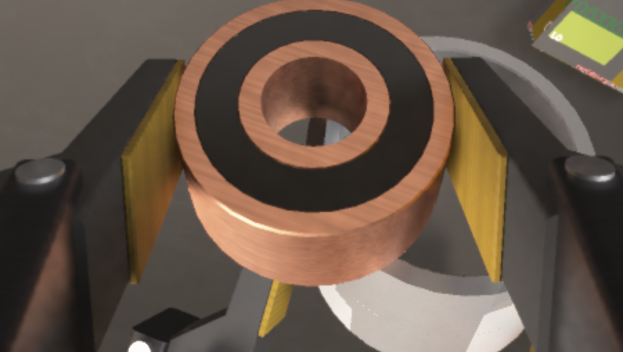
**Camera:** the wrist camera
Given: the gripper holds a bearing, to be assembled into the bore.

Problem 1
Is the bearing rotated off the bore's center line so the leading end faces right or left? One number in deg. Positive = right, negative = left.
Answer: 0

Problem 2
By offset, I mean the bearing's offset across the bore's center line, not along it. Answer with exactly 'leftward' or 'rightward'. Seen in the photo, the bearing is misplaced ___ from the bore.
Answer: leftward

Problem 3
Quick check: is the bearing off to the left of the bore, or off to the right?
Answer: It's off to the left.

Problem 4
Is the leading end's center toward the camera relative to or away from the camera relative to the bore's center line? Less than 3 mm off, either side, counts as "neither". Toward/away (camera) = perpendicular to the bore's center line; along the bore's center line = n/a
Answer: Toward
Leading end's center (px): [314, 158]
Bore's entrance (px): [449, 148]
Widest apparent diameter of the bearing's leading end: 252 px
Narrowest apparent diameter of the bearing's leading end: 227 px
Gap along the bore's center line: 0.2 mm
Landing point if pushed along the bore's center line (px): [314, 158]
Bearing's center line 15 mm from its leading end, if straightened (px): [314, 107]
